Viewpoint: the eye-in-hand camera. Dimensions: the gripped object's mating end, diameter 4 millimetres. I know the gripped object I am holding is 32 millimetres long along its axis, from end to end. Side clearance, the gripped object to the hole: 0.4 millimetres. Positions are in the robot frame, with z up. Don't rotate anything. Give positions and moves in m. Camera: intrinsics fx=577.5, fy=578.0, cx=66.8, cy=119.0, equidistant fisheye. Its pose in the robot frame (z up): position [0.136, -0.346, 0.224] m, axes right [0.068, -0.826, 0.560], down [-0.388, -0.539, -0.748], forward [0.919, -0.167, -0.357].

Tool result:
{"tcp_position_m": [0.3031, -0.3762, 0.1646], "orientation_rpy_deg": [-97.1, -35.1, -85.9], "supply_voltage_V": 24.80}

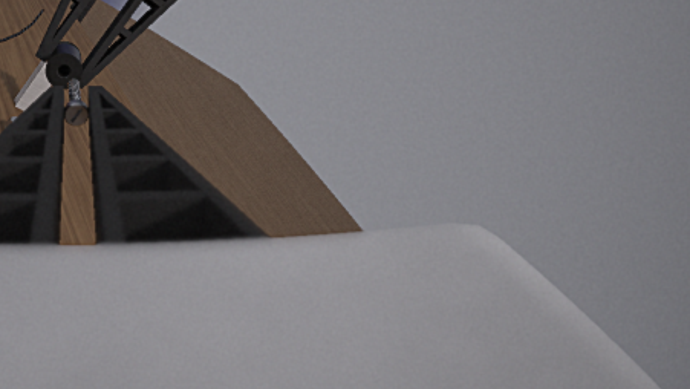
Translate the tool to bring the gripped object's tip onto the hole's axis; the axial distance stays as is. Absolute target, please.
[0.3028, -0.3734, 0.1621]

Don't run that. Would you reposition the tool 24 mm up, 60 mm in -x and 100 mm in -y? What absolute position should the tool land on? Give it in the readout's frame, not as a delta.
[0.2431, -0.4762, 0.1886]
